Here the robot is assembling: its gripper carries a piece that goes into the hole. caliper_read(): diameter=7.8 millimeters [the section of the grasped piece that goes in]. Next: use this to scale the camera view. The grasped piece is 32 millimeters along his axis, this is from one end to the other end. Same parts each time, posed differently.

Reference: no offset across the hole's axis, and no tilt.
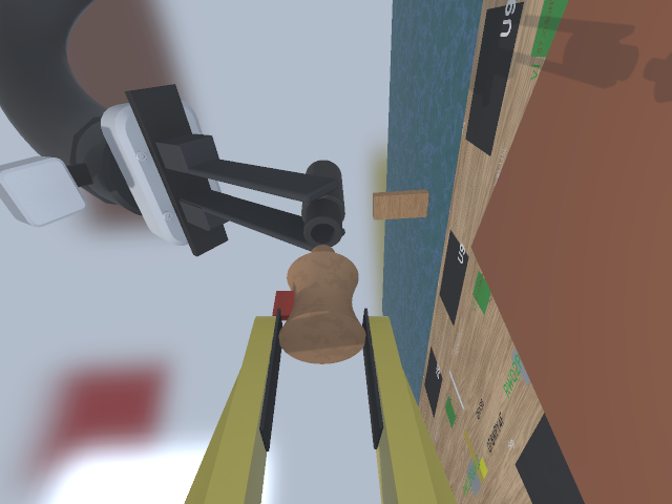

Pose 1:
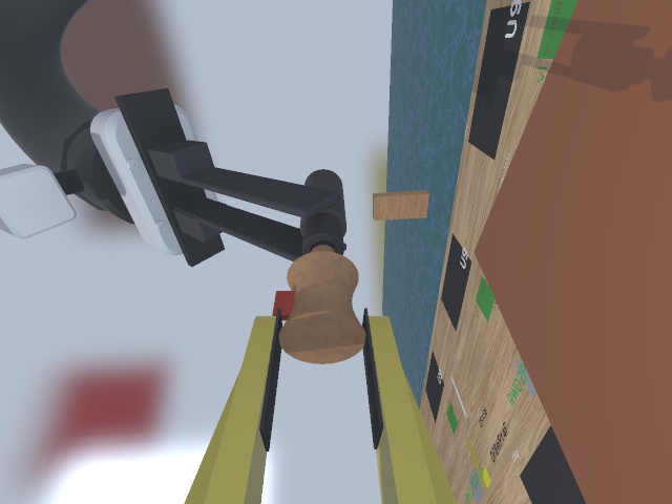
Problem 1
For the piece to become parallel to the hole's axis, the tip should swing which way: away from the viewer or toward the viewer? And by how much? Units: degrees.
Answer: 0°
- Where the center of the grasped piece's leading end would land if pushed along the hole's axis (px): (323, 251)

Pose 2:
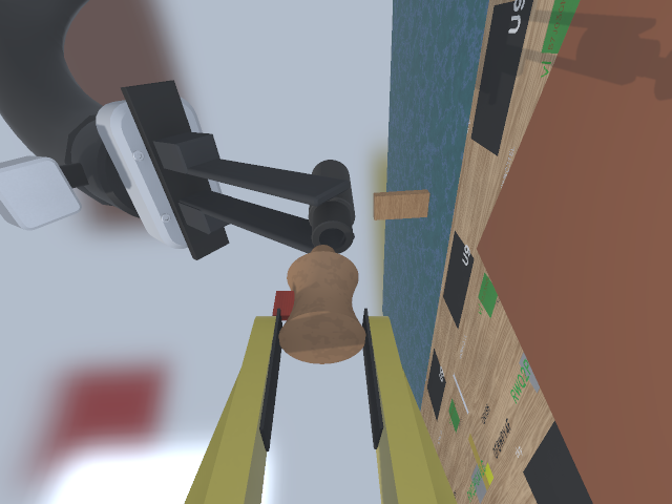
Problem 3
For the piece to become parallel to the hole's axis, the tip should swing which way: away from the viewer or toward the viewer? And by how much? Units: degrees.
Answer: 0°
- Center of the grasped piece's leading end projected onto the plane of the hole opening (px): (323, 247)

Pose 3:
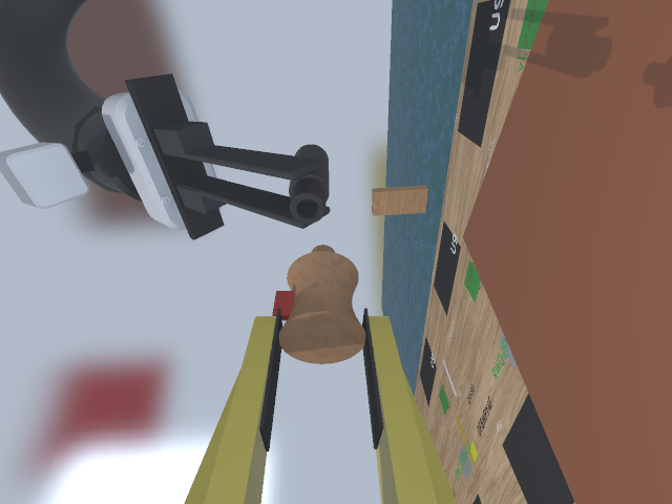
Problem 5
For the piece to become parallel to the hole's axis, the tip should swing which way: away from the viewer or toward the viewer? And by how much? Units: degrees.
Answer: Toward, 1°
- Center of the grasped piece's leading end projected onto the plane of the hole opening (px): (323, 211)

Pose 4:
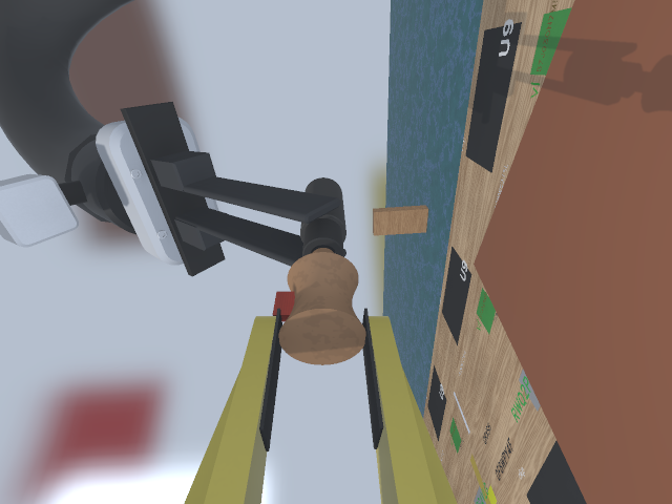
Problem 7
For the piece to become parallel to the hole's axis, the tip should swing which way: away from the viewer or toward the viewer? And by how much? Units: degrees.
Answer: 0°
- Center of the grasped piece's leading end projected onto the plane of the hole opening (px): (323, 254)

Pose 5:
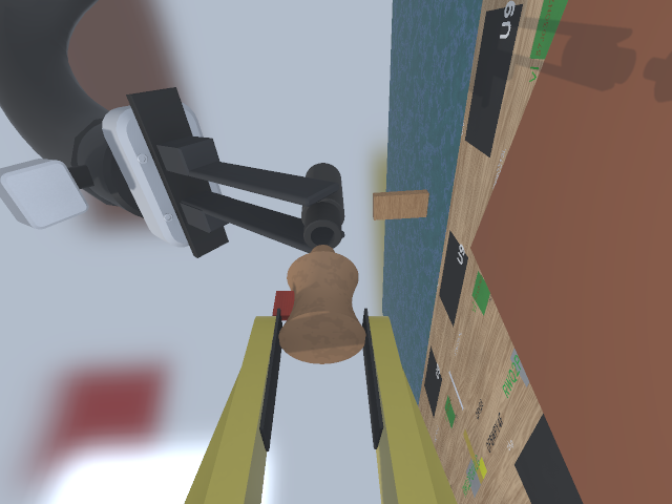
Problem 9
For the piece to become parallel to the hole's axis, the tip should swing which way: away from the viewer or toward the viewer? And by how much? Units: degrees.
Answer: 0°
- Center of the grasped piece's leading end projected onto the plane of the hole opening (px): (323, 233)

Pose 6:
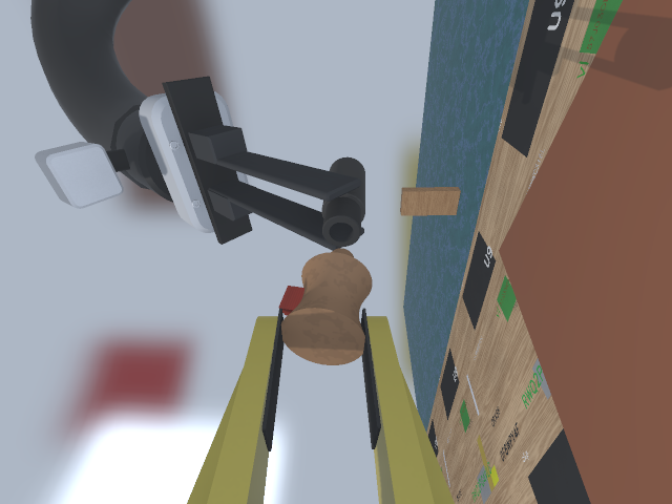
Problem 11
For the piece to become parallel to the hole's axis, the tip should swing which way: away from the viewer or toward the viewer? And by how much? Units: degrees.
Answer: Toward, 4°
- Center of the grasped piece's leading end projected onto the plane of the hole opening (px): (344, 234)

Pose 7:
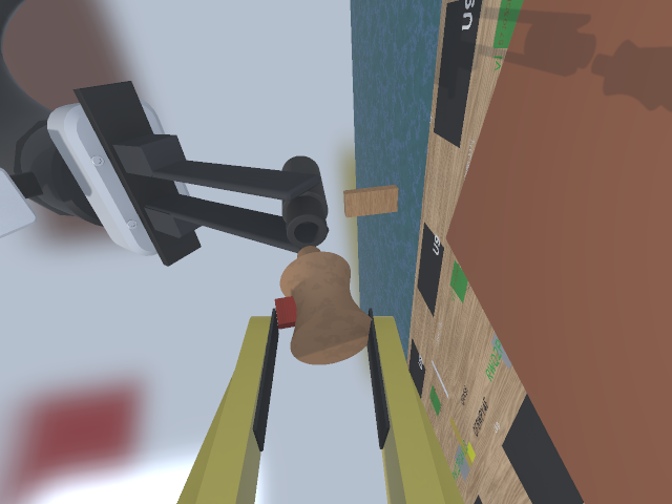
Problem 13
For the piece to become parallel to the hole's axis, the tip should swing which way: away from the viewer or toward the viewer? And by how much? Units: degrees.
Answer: 0°
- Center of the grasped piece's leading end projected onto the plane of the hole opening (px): (307, 241)
